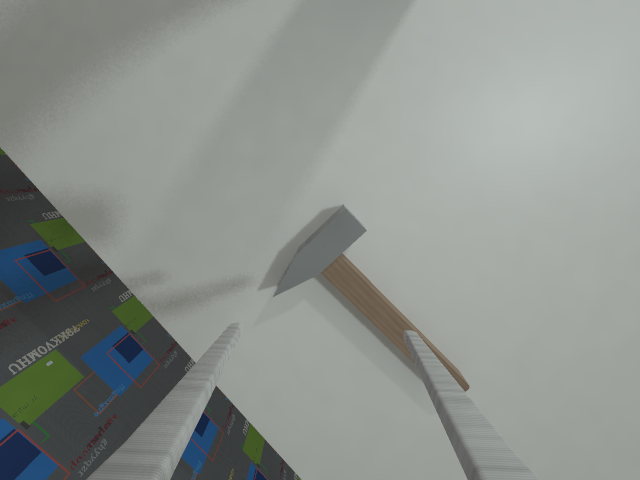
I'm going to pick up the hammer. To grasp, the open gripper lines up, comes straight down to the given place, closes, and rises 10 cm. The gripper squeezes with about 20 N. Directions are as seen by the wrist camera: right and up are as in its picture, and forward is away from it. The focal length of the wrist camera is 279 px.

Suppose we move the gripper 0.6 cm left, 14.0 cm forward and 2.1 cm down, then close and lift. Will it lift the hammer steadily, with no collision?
No.

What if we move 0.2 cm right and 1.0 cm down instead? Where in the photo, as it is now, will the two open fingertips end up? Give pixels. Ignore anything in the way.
[246, 349] and [407, 356]

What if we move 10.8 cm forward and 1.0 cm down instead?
[277, 300] and [366, 304]
